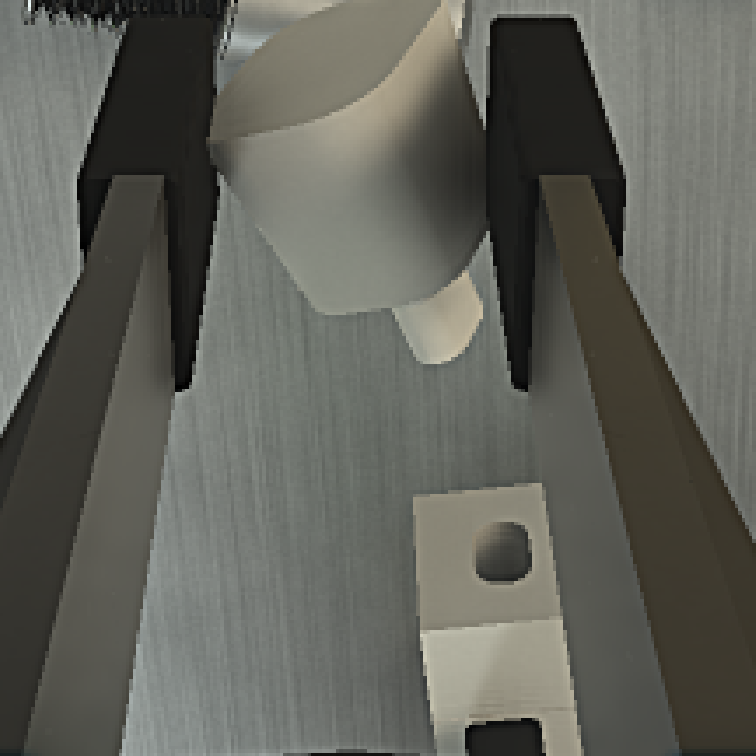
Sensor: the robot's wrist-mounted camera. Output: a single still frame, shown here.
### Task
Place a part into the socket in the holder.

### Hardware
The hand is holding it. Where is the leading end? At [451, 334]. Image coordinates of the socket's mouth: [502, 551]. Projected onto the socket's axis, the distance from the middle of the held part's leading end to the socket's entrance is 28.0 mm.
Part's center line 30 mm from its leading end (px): [322, 65]
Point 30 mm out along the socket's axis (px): [473, 299]
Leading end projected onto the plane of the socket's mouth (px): [480, 570]
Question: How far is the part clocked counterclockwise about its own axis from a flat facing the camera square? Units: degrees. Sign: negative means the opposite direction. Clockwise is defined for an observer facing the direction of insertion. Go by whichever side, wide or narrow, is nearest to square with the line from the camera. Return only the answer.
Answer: -34.0
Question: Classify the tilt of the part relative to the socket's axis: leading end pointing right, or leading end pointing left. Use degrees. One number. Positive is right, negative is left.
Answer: 16.4
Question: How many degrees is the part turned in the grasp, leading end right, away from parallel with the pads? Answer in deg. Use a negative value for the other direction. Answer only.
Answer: 23.7
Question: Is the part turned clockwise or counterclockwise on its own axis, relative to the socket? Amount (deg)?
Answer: Clockwise, 23.8°
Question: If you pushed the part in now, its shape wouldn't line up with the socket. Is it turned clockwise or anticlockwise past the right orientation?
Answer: It's turned clockwise past it.
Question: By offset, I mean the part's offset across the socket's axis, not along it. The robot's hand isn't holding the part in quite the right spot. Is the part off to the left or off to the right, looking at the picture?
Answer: It's off to the left.
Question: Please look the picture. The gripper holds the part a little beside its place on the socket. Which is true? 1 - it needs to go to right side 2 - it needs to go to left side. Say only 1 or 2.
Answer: 1
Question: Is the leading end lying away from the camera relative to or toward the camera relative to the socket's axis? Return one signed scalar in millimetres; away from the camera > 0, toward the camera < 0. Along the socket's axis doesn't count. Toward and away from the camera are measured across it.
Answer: -3
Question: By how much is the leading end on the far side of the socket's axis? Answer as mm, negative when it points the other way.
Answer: -3
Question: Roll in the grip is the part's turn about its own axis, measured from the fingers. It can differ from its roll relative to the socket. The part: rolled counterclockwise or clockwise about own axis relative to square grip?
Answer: Clockwise
